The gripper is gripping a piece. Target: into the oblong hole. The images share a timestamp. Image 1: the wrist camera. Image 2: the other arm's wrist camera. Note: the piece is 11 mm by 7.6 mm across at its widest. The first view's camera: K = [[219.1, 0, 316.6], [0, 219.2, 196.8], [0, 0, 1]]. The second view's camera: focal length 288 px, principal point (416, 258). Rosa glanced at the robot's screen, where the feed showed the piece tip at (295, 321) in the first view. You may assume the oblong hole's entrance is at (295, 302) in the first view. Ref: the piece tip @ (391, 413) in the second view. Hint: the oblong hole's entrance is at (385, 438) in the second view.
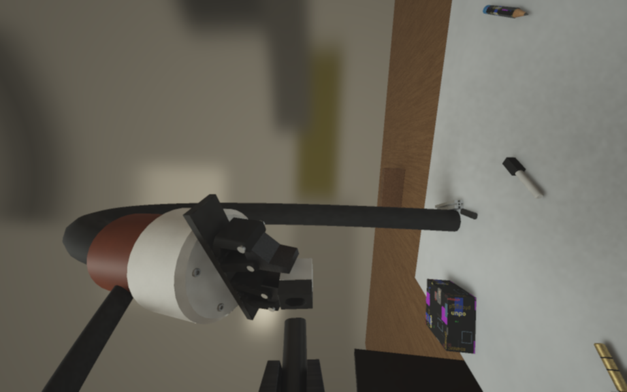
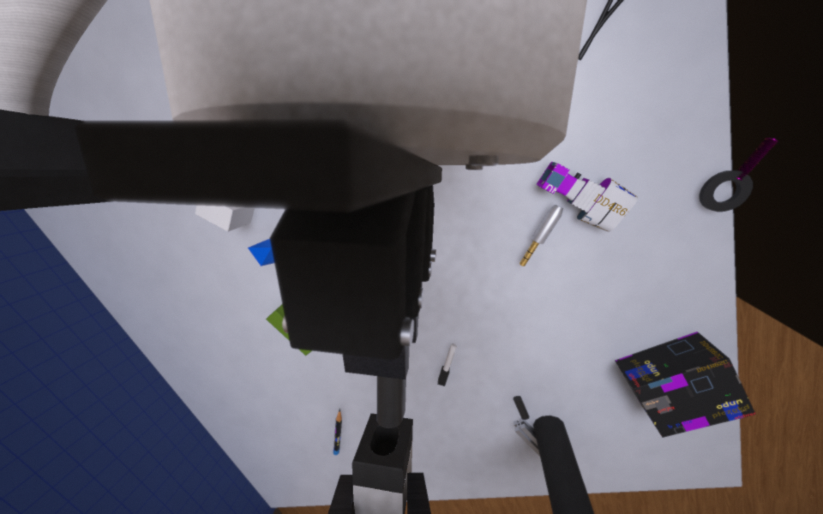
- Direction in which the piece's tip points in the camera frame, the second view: [-0.03, 0.97, 0.23]
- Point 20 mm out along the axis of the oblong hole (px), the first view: (292, 343)
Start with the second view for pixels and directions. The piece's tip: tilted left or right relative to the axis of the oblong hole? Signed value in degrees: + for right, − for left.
-1
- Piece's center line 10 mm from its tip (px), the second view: (391, 384)
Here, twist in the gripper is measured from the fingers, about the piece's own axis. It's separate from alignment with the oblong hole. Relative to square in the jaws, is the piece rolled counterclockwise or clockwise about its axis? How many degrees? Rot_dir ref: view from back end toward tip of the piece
Clockwise, 3°
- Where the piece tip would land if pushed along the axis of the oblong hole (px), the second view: (391, 438)
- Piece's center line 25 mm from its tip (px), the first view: (294, 383)
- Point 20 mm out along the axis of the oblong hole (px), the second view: (384, 383)
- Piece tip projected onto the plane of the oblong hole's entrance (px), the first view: (296, 304)
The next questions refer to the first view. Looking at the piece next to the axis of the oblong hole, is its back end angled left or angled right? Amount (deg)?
Right, 3°
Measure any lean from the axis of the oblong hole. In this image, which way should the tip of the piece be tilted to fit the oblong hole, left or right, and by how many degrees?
Right, 3 degrees
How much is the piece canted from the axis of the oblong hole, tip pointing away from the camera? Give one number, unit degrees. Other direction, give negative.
0
